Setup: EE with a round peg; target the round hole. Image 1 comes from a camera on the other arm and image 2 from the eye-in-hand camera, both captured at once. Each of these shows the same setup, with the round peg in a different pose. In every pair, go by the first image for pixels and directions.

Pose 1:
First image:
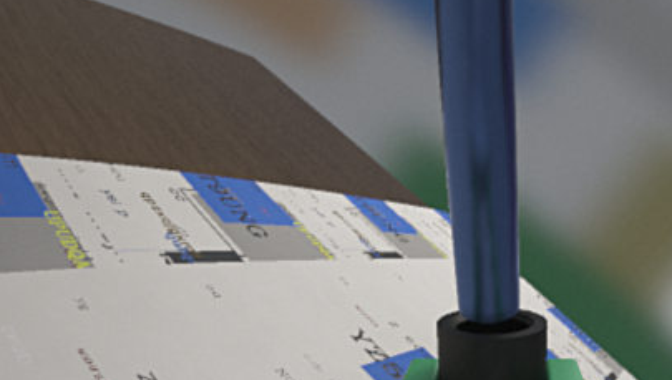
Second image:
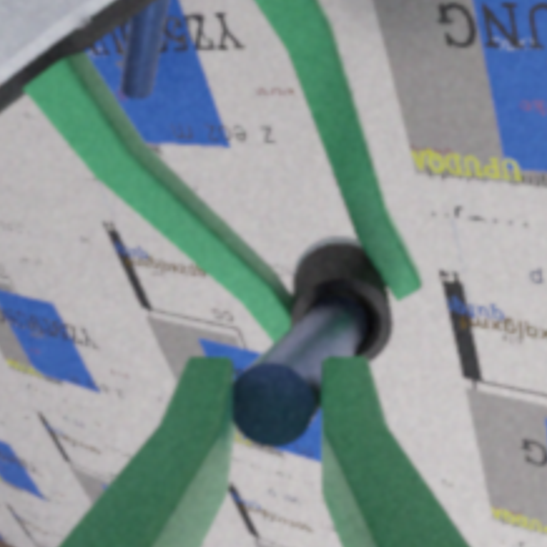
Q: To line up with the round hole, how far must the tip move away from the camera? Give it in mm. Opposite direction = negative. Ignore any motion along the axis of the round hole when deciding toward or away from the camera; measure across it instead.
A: 3.2
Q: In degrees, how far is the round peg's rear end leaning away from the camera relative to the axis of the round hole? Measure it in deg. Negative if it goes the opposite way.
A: -19
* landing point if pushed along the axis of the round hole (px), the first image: [489, 325]

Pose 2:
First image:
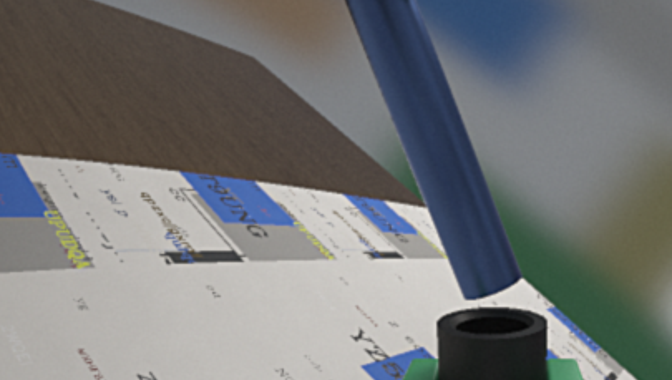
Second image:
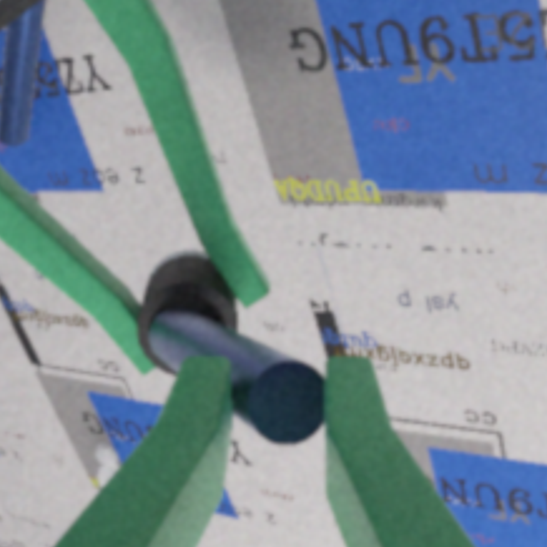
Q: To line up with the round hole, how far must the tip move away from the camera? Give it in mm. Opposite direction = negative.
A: 3.4
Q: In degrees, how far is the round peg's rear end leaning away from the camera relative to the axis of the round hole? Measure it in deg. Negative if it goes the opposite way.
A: -1
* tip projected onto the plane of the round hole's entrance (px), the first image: [493, 325]
